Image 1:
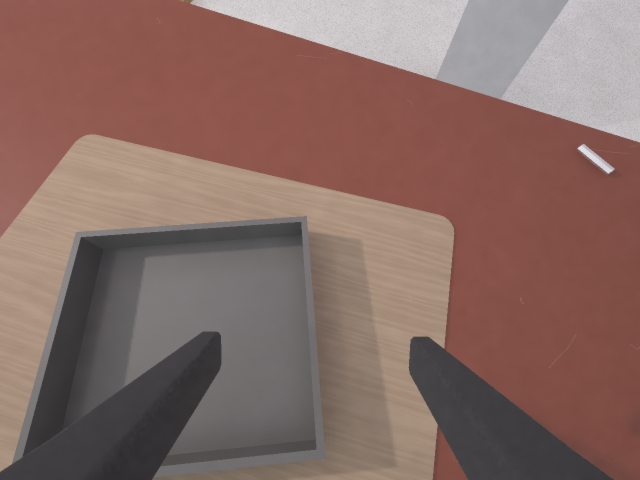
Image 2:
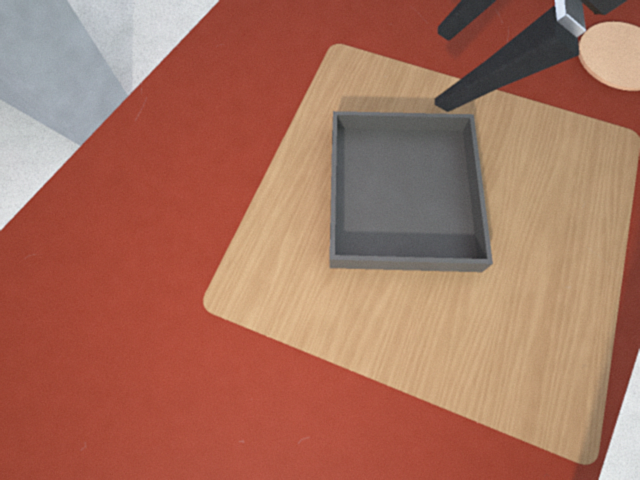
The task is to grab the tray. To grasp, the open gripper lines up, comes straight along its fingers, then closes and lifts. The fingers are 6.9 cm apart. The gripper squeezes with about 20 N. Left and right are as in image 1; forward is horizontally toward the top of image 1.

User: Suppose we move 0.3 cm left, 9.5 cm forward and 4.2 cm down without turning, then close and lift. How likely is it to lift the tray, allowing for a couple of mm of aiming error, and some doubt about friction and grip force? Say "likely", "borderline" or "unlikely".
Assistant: unlikely

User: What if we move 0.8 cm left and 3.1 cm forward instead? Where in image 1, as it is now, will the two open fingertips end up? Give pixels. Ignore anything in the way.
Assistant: [212, 267] and [380, 271]

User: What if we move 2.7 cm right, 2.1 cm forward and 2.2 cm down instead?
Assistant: [299, 303] and [446, 306]
